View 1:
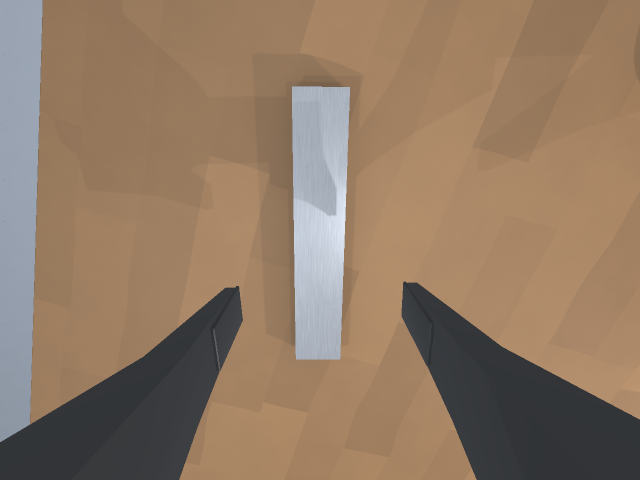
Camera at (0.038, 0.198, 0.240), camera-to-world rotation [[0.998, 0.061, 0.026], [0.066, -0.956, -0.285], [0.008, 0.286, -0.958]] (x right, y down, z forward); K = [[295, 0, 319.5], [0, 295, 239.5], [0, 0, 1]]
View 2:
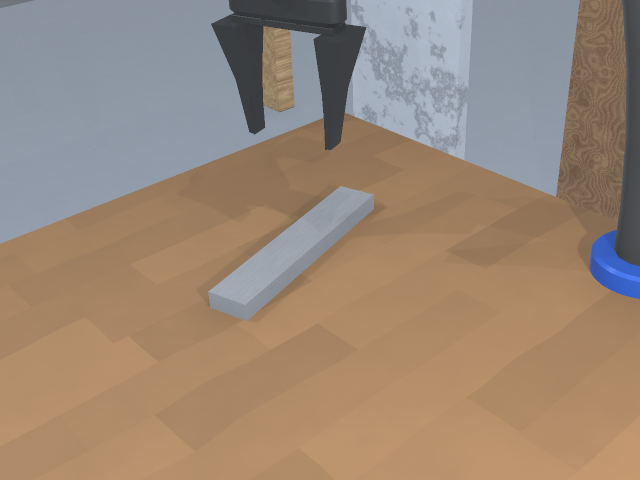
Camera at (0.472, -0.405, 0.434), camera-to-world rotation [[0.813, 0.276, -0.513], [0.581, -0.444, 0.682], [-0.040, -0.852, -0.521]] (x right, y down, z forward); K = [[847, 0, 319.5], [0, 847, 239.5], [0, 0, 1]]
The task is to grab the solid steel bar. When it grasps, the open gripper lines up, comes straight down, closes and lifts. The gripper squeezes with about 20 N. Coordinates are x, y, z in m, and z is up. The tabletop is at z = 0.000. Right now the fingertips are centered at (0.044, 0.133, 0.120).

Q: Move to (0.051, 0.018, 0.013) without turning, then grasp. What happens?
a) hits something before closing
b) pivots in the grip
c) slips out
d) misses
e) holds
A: b
